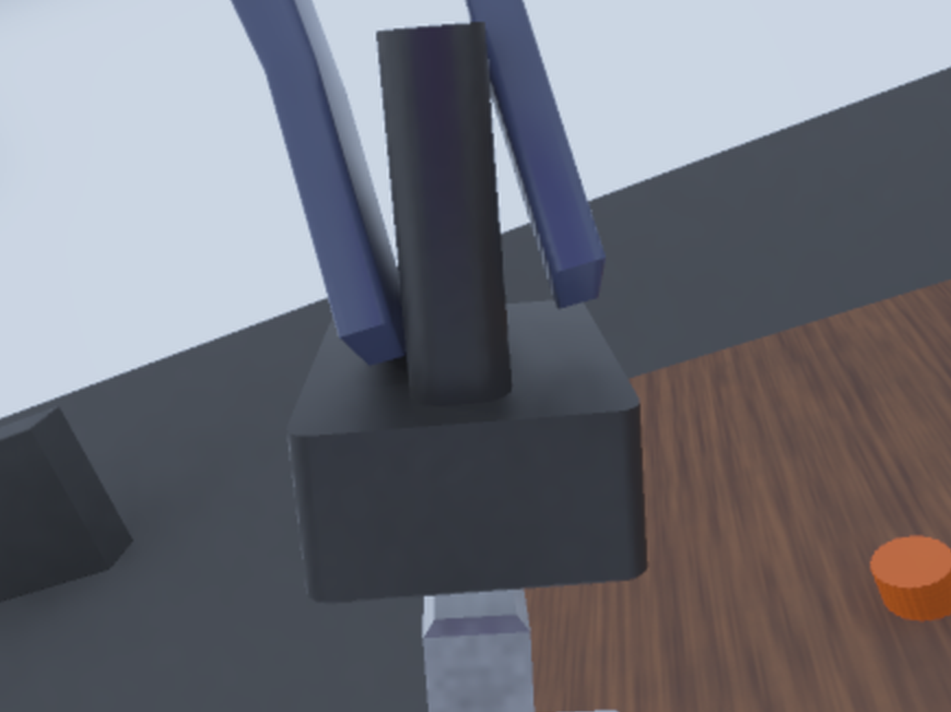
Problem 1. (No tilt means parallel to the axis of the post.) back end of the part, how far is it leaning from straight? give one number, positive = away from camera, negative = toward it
+2°
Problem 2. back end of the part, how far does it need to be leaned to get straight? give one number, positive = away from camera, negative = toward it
-2°
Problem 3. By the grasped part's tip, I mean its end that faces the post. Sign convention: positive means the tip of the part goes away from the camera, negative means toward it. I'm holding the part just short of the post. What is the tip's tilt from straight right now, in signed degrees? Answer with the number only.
-2
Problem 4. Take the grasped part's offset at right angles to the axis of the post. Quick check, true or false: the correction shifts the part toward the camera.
False
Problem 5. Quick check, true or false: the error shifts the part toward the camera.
True
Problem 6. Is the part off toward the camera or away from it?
toward
